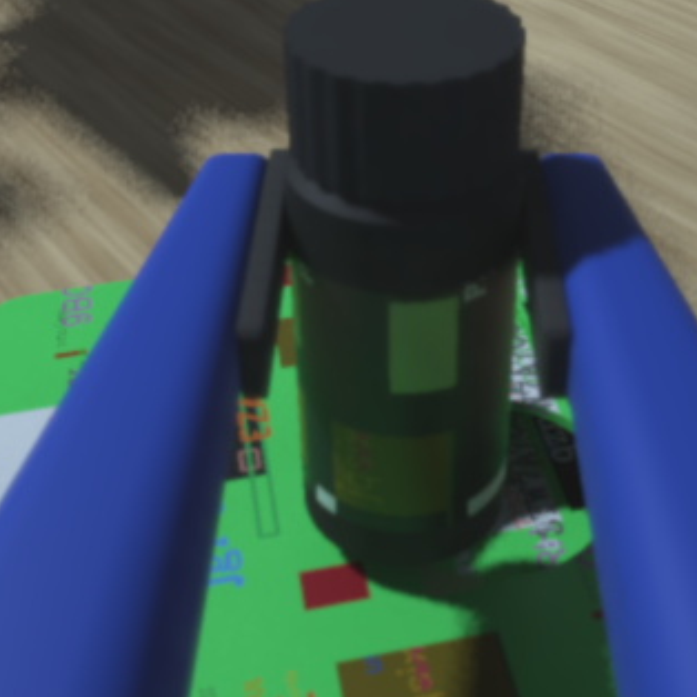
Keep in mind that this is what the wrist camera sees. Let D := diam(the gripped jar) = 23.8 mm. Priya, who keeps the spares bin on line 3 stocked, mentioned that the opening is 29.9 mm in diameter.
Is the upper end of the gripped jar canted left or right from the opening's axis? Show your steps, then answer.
Bottom at (404, 499)
50 mm back along its center line: (404, 135)
If it were straight, that would be at (383, 140)
The difference has a component of 20.2 px right
At about 10.26 px/mm, that's 20.2 / 10.26 = 2.0 mm
Its upper end leans asin(2.0 / 50) = 2° that way, so its bottom points left
So: right
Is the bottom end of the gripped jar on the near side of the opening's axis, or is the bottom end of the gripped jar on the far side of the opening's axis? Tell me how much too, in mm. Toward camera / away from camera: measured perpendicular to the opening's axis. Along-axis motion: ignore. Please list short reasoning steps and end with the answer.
Bottom at (404, 499), opening at (489, 480)
Gap along the axis ≈ 1.7 mm
Pushed straight in, it lands at (404, 509)
Its miss has a component of 27.2 px to the near side
Scale that way ≈ 6.16 px/mm
Offset = 27.2 / 6.16 = 4.4 mm
So: near side, 4.4 mm
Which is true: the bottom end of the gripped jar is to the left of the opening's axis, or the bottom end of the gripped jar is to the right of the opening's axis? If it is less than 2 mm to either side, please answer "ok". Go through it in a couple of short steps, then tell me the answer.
Bottom at (404, 499), opening at (489, 480)
Gap along the axis ≈ 1.7 mm
Pushed straight in, it lands at (404, 509)
Its miss has a component of 86.2 px left
Scale that way ≈ 8.22 px/mm
Offset = 86.2 / 8.22 = 10.5 mm
So: left
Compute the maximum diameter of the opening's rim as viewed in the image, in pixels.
243 px
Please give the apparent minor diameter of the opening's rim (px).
179 px
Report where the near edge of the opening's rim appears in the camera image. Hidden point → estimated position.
(496, 577)
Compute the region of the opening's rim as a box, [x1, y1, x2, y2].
[369, 398, 612, 577]
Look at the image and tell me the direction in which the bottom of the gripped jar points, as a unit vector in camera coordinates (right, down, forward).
[0.00, 0.84, 0.54]
